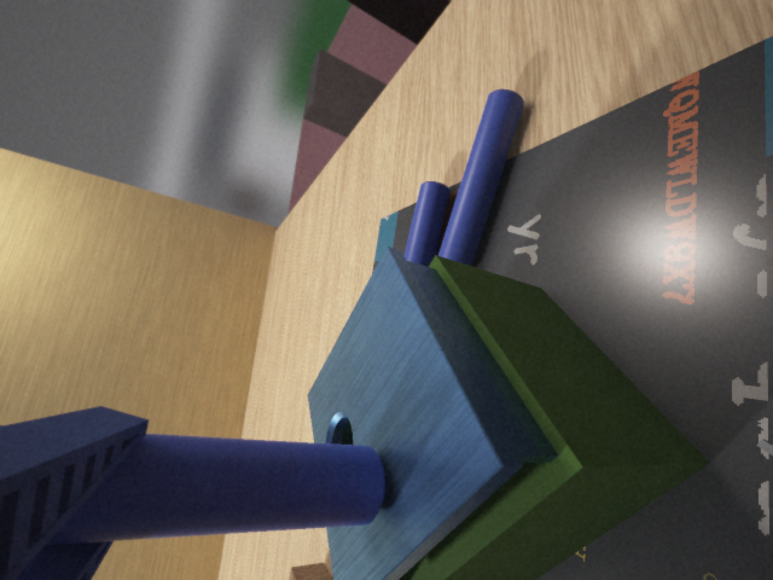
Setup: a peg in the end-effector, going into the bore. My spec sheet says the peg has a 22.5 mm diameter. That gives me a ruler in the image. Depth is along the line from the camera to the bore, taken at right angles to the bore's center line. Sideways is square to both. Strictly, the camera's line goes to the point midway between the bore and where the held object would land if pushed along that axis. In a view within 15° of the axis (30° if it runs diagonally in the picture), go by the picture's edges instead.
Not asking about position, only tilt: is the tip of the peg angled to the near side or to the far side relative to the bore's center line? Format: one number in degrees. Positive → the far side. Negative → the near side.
+2

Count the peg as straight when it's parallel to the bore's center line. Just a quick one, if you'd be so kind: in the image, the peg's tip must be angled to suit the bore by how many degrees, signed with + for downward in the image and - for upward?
-2°

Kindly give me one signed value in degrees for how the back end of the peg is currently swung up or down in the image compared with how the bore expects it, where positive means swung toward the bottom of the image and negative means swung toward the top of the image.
-2°

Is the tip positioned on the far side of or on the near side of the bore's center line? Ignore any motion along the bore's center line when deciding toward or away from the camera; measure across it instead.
near side
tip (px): [369, 483]
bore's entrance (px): [338, 446]
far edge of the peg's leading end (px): [355, 482]
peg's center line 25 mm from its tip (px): [295, 483]
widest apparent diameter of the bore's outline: 62 px
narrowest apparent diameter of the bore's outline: 24 px
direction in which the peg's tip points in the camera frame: [0.84, 0.25, 0.49]
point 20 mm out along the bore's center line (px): [289, 446]
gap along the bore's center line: 2.1 mm
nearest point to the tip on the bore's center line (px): [333, 446]
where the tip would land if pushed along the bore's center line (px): [375, 483]
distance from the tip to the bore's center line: 32.7 mm
